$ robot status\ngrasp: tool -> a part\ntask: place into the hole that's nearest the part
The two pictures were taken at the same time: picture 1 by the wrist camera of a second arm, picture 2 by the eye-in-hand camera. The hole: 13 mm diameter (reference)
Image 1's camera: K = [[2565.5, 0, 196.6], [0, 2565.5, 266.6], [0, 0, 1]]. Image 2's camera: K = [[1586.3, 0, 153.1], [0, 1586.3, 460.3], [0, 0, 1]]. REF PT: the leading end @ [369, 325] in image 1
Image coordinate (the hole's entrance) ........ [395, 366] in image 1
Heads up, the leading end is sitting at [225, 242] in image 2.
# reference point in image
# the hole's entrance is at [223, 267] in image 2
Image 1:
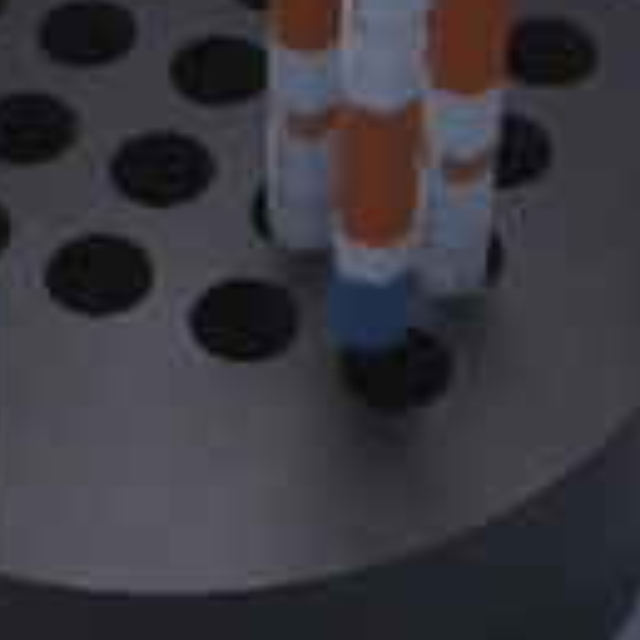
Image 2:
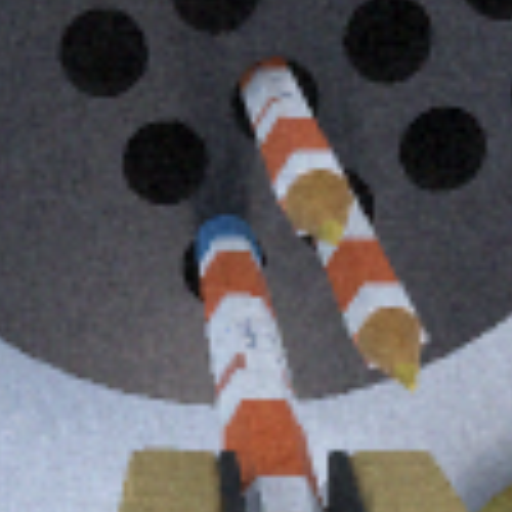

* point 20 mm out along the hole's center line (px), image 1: [402, 249]
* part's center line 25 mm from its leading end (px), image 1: [376, 174]
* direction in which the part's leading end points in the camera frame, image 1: [0.02, 0.66, 0.75]
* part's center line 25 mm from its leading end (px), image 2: [235, 292]
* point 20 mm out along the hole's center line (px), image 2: [231, 307]
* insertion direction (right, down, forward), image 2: [-0.01, -0.40, 0.92]
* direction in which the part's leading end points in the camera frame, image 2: [-0.01, -0.40, 0.92]
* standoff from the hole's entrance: 2.9 mm
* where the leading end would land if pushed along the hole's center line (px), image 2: [224, 237]
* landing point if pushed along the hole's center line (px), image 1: [368, 341]

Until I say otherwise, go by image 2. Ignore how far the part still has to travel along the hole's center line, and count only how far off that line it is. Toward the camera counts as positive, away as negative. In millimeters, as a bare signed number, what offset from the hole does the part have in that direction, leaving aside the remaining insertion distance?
4.7

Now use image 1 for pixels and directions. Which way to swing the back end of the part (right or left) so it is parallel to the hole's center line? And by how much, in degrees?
0°
